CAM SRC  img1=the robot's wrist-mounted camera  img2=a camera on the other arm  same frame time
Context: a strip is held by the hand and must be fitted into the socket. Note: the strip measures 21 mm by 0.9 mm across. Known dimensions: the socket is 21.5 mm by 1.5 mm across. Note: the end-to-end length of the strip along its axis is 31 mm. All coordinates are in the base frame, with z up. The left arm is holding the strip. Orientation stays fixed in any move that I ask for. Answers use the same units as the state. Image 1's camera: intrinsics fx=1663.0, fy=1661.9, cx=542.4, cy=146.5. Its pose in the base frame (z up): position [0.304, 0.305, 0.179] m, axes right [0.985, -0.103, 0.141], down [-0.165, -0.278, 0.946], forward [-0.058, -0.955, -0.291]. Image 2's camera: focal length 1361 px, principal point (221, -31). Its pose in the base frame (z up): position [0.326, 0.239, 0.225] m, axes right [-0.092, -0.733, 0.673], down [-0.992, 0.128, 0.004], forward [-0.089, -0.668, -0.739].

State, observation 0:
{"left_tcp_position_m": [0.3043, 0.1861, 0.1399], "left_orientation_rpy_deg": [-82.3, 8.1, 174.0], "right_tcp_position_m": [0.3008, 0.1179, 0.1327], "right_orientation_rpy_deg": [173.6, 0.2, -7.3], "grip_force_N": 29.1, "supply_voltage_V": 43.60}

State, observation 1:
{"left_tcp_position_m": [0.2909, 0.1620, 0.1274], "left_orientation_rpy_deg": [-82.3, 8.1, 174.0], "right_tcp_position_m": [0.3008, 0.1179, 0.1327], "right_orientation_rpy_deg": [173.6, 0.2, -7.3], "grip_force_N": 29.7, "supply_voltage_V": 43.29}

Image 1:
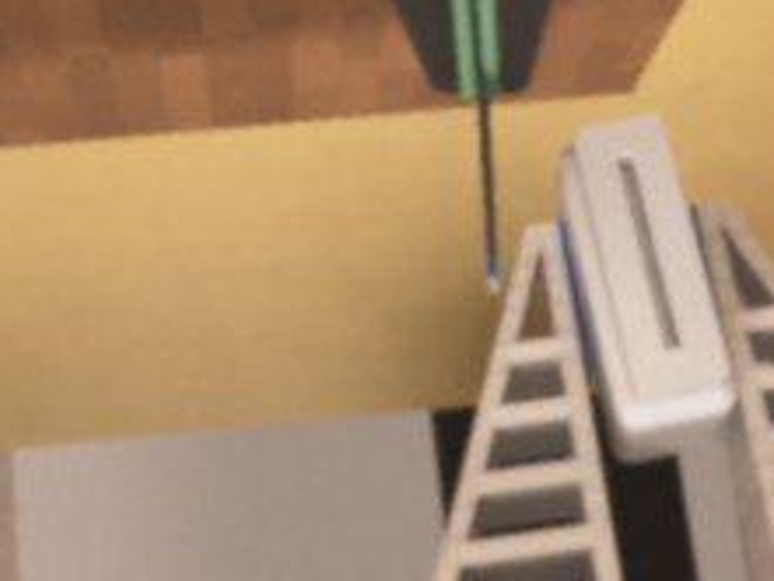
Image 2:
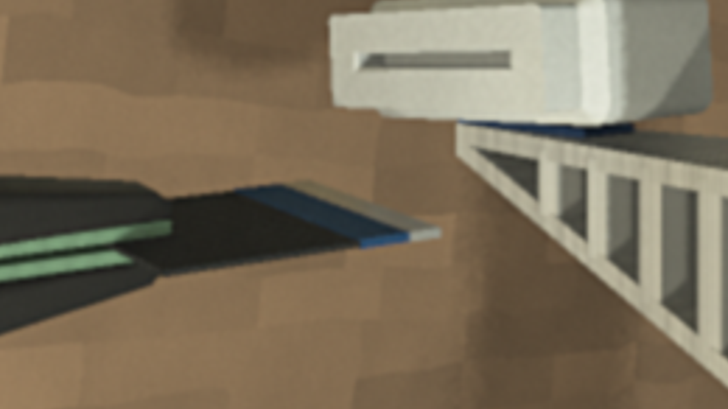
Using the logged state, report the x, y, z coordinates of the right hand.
[0.3008, 0.1179, 0.1327]
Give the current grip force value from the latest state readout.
29.7 N
